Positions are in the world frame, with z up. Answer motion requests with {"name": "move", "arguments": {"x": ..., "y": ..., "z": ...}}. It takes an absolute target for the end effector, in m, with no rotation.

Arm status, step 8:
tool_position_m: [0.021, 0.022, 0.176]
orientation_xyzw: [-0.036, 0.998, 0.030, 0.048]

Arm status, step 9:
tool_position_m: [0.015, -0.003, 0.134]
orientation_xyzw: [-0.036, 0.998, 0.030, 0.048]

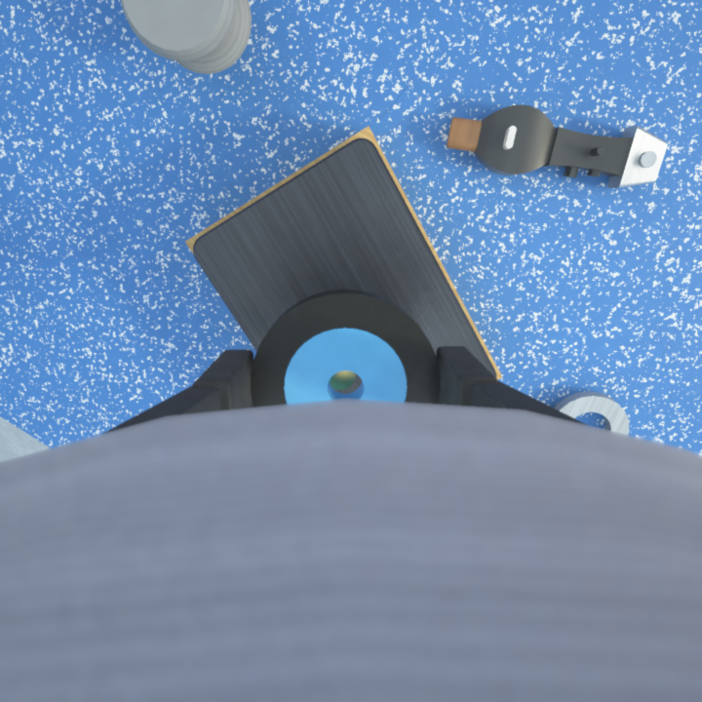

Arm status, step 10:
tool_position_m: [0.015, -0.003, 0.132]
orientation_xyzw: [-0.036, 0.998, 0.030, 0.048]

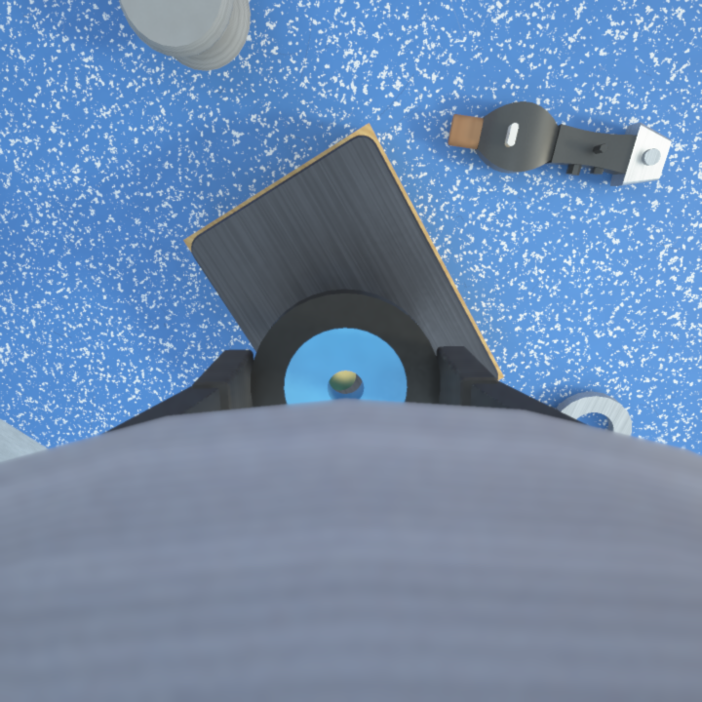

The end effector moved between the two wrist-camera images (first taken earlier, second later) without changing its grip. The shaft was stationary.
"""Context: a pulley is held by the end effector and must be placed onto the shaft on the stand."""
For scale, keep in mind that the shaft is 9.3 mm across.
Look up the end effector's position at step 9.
[0.015, -0.003, 0.134]

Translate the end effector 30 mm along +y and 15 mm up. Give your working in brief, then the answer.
Now at [0.015, -0.003, 0.132]
Move by [0.000, 0.030, 0.015]
x: 0.015 + 0.000 = 0.015
y: -0.003 + 0.030 = 0.027
z: 0.132 + 0.015 = 0.147
Answer: {"name": "move", "arguments": {"x": 0.015, "y": 0.027, "z": 0.147}}
